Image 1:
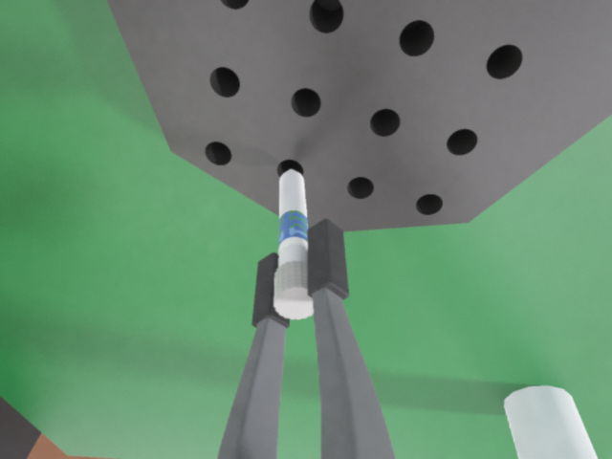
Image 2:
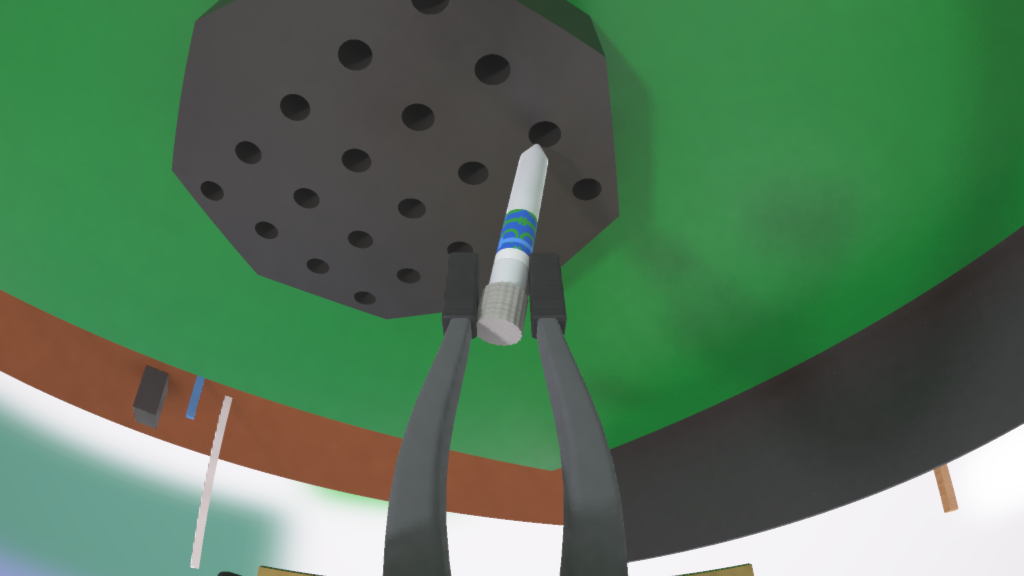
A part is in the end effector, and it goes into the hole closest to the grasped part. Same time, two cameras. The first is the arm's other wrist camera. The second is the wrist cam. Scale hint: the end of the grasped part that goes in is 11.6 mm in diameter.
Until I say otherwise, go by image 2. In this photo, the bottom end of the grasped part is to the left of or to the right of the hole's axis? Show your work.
Leading end at (536, 146), hole at (544, 134)
Gap along the axis ≈ 6.6 mm
Pushed straight in, it lands at (536, 137)
Its miss has a component of 8.9 px to the left
Scale that way ≈ 2.32 px/mm
Offset = 8.9 / 2.32 = 3.8 mm
Final answer: left
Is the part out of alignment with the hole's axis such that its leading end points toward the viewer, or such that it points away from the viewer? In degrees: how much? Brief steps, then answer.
Leading end at (536, 146)
50 mm back along its center line: (519, 228)
If it were straight, that would be at (543, 232)
The difference has a component of 4.7 px toward the viewer
At about 1.97 px/mm, that's 4.7 / 1.97 = 2.4 mm
Its back end leans asin(2.4 / 50) = 3° that way, so its leading end points away from the viewer
Final answer: 3° away
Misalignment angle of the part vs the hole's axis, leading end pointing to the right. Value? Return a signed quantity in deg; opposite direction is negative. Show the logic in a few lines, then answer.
Leading end at (536, 146)
50 mm back along its center line: (519, 228)
If it were straight, that would be at (543, 232)
The difference has a component of 23.3 px to the left
At about 2.86 px/mm, that's 23.3 / 2.86 = 8.1 mm
Its back end leans asin(8.1 / 50) = 9° that way, so its leading end points to the right
Final answer: 9
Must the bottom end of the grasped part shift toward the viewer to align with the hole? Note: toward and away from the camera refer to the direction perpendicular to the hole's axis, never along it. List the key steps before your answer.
Image 2: leading end at (536, 146), hole at (544, 134)
Image 1: leading end at (291, 171), hole at (290, 171)
Let g be the gap along the axis, d the offset away from image 2's camera, and s the offset to the right in image 2
s ≈ -3.8 mm
In image 2 it looks 4.8 mm out along the axis: 0.58 g + 0.81 d + 0.01 s = 4.8
In image 1 it looks 0.2 mm out along the axis: 0.54 g - 0.39 d + 0.75 s = 0.2
Solving: g = 6.6 mm, d = 1.3 mm
Final answer: yes
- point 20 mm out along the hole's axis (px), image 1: (285, 192)
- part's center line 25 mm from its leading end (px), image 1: (292, 196)
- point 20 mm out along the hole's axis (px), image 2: (547, 163)
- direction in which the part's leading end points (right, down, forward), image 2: [0.16, -0.77, 0.62]
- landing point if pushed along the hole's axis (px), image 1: (292, 165)
